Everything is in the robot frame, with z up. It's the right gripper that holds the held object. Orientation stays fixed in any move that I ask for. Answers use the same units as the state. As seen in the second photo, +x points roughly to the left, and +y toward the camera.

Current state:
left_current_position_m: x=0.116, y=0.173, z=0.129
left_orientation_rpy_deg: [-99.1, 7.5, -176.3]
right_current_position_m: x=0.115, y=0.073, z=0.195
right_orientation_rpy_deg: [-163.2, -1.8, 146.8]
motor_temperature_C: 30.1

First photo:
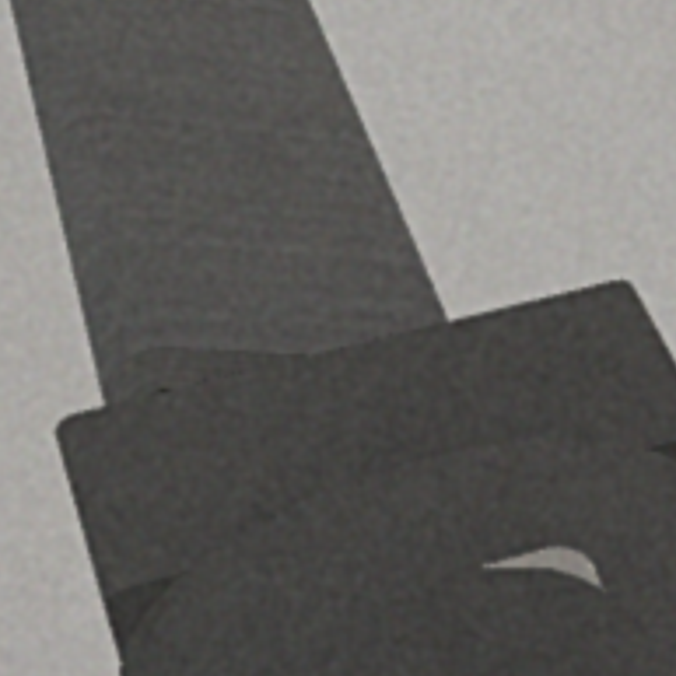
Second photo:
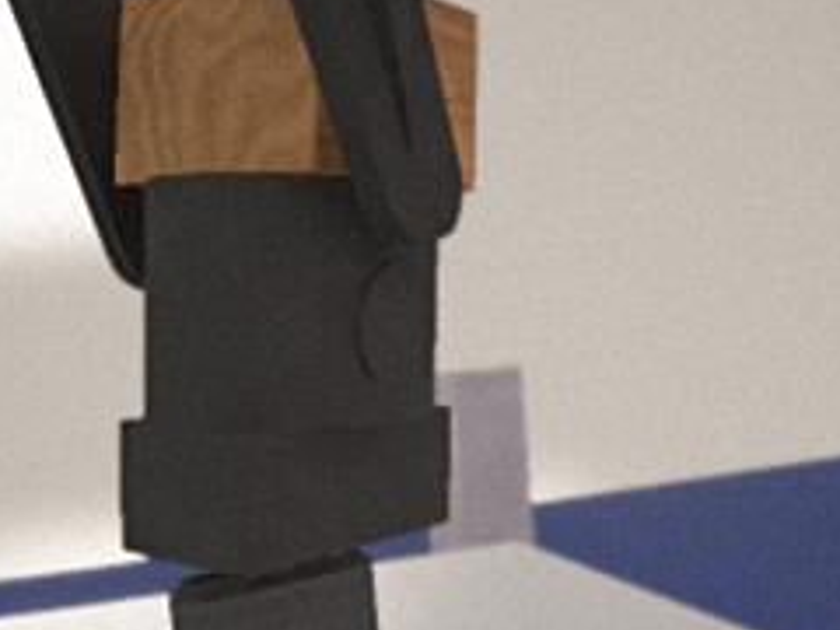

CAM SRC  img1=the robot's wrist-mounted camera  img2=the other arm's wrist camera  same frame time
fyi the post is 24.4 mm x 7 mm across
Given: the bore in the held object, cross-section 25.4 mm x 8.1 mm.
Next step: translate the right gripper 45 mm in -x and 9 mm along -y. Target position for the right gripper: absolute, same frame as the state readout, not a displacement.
x=0.070, y=0.064, z=0.195
